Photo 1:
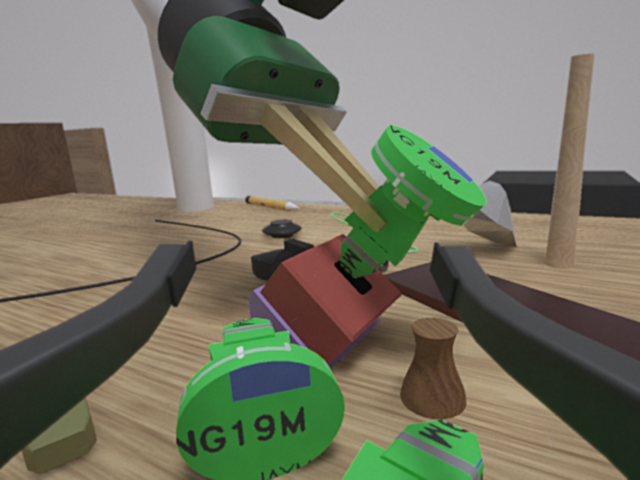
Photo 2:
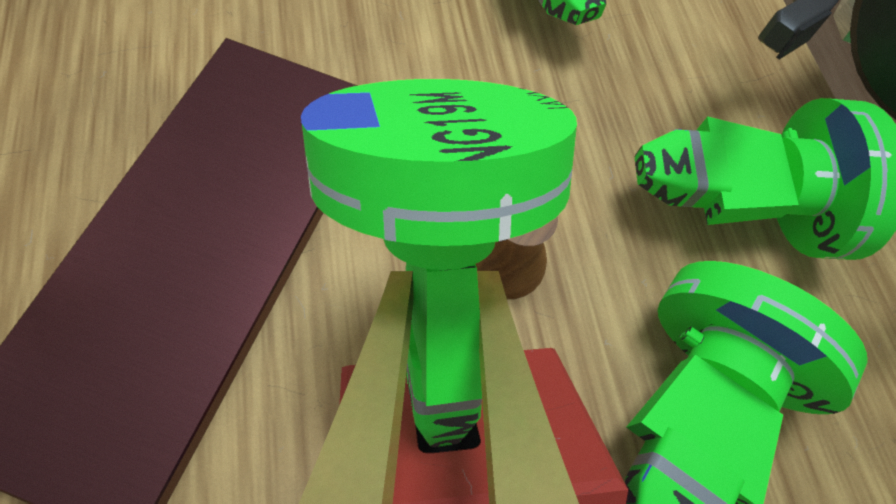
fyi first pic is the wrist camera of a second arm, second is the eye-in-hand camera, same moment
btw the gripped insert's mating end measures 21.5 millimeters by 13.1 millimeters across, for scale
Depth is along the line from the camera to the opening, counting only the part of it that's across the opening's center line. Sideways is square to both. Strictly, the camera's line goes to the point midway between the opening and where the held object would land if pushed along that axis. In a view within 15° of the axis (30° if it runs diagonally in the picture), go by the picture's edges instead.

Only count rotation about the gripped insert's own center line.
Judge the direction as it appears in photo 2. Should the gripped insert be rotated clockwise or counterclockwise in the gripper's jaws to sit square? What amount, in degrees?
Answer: Clockwise, 10.8 deg

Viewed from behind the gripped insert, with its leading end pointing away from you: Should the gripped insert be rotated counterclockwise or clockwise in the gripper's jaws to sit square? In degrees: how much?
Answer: Clockwise, 10.8 deg
